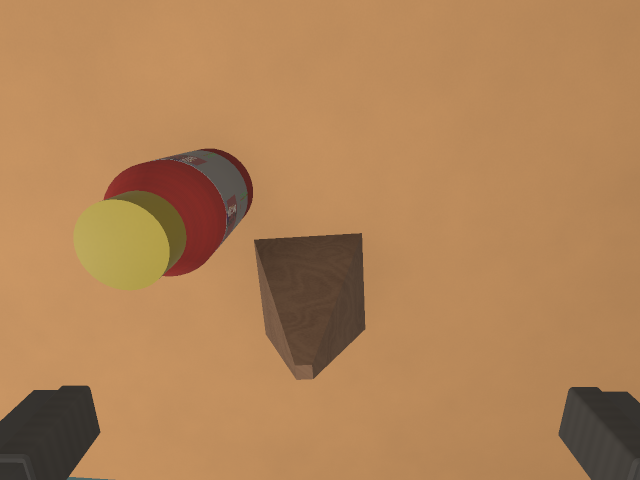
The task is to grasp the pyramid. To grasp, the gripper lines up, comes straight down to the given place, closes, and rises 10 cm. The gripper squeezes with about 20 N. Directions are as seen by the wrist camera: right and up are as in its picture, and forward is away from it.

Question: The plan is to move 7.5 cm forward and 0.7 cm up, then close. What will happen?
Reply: It's held firmly, and lifts cleanly.
